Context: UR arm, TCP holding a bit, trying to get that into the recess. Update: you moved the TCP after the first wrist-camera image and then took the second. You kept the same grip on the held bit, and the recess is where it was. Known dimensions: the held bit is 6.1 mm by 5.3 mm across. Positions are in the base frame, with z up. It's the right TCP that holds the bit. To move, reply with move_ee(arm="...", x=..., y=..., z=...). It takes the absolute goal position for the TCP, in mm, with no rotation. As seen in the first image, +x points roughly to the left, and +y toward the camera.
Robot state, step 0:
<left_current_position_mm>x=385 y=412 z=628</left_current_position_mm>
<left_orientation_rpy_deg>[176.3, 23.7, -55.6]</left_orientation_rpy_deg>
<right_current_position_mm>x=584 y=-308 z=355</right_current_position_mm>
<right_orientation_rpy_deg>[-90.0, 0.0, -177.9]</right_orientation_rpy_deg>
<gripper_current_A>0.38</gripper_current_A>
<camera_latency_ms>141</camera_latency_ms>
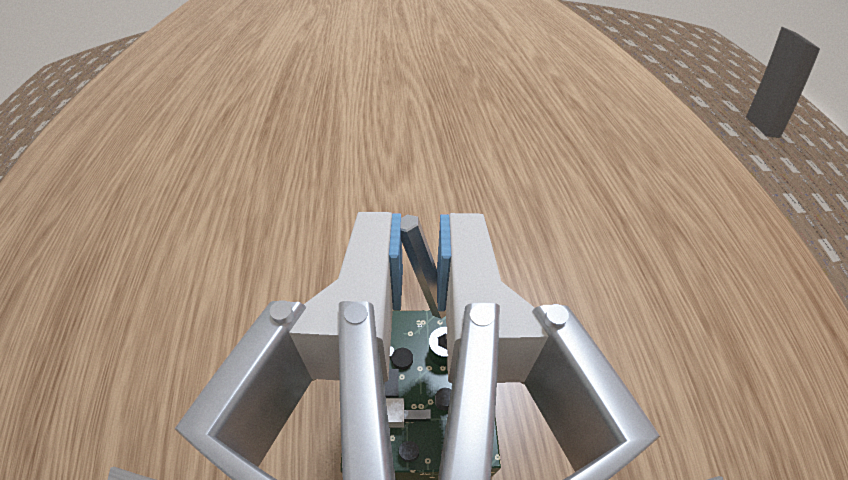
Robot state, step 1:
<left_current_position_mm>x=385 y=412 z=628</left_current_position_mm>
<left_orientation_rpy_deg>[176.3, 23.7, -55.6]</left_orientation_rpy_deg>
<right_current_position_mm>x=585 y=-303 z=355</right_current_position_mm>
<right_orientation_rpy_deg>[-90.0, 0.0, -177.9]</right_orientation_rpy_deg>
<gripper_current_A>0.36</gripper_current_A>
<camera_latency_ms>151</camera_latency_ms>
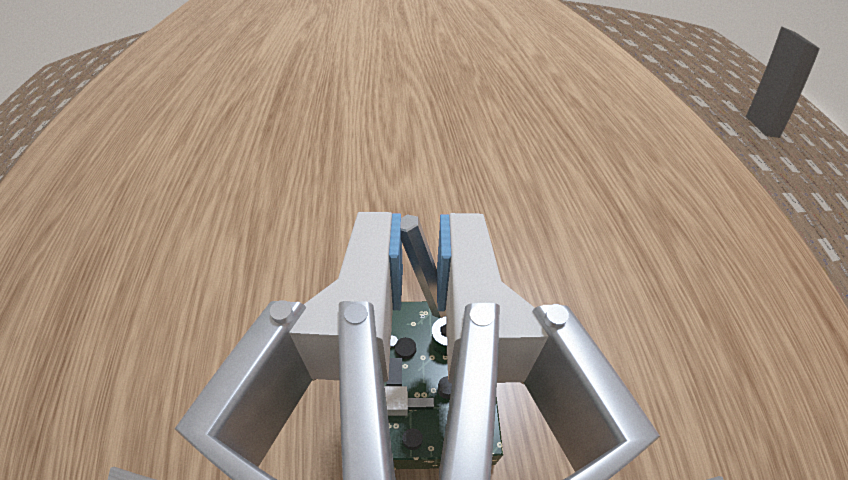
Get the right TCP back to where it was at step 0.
move_ee(arm="right", x=584, y=-308, z=355)

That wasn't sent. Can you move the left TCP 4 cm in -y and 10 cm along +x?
move_ee(arm="left", x=485, y=372, z=628)
